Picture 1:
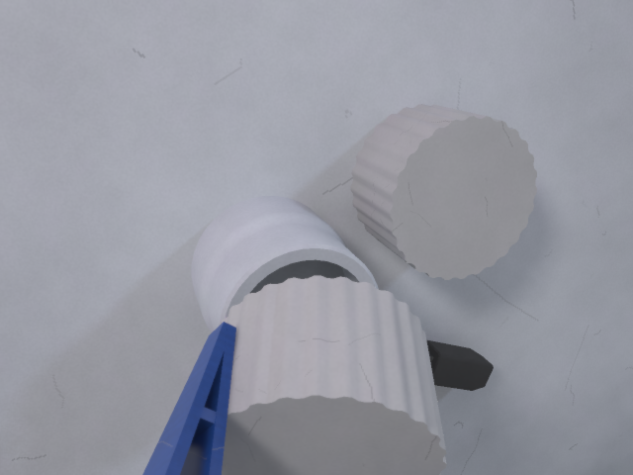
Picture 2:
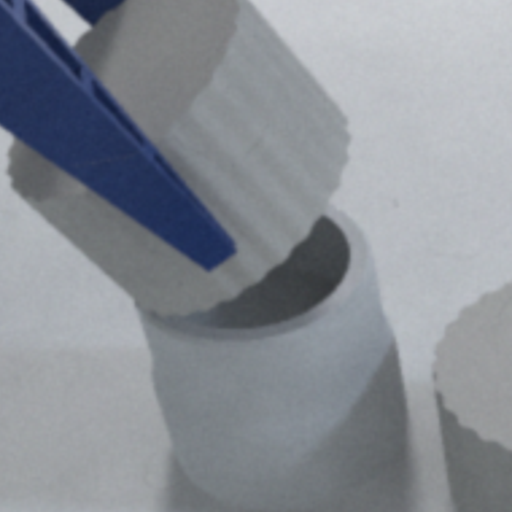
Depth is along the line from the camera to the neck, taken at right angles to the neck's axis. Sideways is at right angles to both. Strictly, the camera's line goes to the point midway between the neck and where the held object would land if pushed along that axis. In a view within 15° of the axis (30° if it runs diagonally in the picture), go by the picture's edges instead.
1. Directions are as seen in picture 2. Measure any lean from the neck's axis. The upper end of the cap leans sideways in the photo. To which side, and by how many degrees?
Left, 28°
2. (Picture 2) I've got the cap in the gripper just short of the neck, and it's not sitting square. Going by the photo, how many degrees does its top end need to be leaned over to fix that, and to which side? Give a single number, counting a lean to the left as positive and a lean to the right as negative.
-28°
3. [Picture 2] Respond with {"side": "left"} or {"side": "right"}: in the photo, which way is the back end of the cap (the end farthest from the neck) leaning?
{"side": "left"}
